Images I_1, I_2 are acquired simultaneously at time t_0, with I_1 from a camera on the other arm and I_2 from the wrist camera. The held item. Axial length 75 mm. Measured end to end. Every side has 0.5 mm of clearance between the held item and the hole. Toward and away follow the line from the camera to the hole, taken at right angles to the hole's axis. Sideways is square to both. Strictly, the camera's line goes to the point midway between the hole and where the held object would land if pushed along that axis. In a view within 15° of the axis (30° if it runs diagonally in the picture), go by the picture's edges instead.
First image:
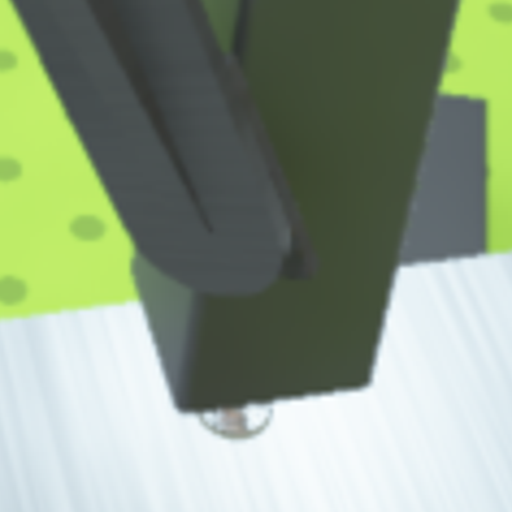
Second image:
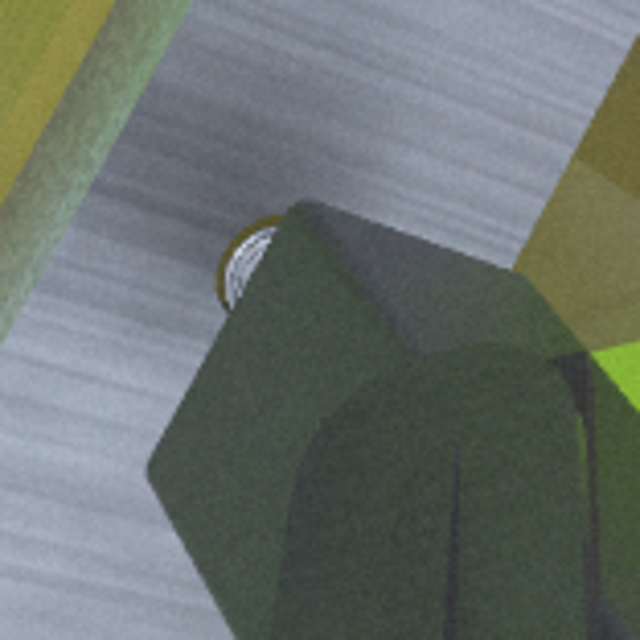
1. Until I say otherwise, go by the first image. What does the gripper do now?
It's lined up and straight, so slide it straight in.
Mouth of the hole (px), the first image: (233, 408)
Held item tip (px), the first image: (232, 407)
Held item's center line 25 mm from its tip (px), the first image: (258, 265)
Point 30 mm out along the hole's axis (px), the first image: (267, 237)
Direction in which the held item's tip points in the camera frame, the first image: [-0.01, 0.69, 0.72]
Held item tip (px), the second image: (272, 270)
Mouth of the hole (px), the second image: (272, 268)
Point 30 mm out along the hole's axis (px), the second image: (432, 491)
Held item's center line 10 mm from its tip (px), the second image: (318, 338)
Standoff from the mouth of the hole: 0 mm
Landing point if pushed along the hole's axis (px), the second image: (271, 269)
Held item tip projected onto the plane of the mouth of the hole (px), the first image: (232, 408)

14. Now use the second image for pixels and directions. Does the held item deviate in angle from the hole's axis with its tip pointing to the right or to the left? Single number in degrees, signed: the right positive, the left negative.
1
